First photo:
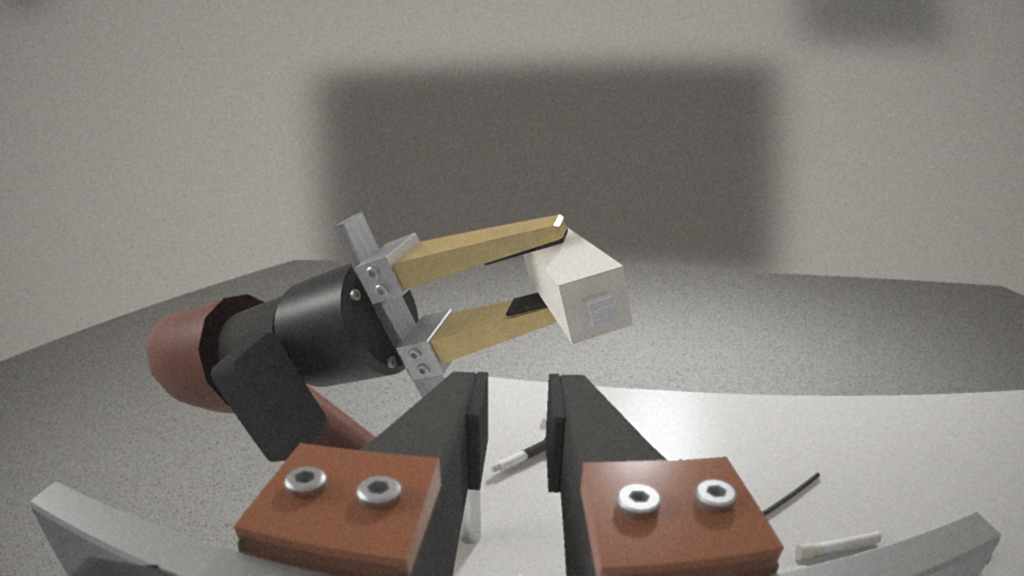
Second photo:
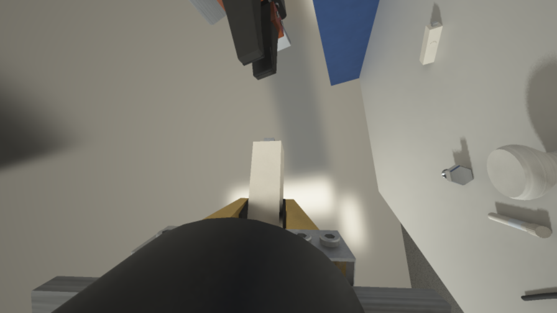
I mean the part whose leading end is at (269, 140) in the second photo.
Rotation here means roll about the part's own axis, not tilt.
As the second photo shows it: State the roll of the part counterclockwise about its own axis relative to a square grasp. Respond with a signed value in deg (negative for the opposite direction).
7

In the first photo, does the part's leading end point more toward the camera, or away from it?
Toward

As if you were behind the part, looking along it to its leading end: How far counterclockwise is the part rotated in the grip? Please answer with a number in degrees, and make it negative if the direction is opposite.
7

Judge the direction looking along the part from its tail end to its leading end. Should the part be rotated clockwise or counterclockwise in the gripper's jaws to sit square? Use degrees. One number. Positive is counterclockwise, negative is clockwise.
-7
